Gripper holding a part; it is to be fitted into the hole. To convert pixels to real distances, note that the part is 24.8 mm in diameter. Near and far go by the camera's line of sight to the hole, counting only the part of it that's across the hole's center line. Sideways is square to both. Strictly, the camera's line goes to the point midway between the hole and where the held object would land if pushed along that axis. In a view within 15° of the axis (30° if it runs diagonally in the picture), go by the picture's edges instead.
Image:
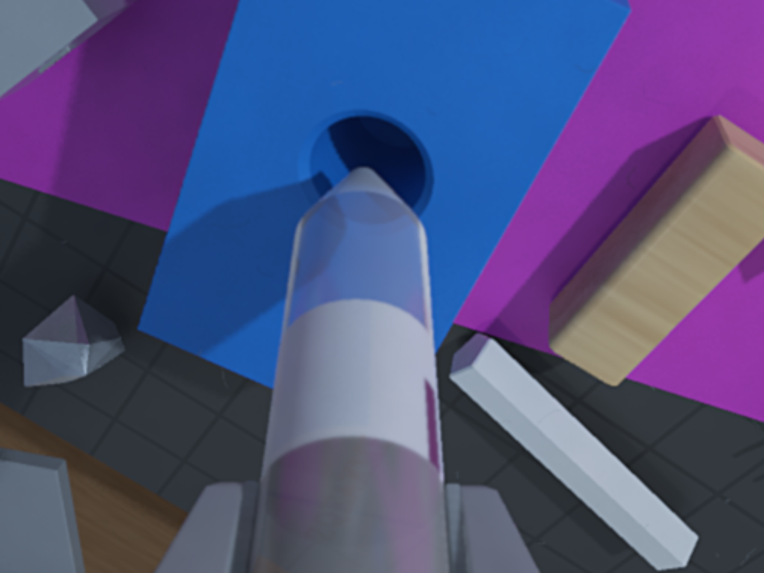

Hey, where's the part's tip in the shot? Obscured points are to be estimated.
(362, 180)

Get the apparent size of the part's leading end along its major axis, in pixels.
29 px

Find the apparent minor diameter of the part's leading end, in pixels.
24 px

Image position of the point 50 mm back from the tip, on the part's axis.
(357, 350)

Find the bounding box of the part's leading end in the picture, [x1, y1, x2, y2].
[348, 167, 377, 192]

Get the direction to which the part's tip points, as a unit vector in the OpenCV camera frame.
[-0.03, -0.61, 0.79]

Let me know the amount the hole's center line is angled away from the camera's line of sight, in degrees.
28 degrees

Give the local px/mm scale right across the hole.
4.7

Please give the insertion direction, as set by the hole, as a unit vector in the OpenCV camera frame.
[0.16, -0.48, 0.86]

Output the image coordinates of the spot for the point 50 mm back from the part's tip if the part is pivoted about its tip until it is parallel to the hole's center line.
(295, 312)

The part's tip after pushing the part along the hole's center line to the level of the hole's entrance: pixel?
(364, 176)

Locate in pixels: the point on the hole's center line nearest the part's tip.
(363, 179)

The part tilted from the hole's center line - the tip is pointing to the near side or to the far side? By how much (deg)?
near side, 3 degrees

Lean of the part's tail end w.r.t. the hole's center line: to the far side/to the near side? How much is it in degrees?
far side, 3 degrees

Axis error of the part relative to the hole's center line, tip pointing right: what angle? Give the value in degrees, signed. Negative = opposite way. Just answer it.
-13

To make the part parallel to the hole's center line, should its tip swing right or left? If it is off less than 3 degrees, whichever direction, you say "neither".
right

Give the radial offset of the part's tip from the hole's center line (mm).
0.3 mm
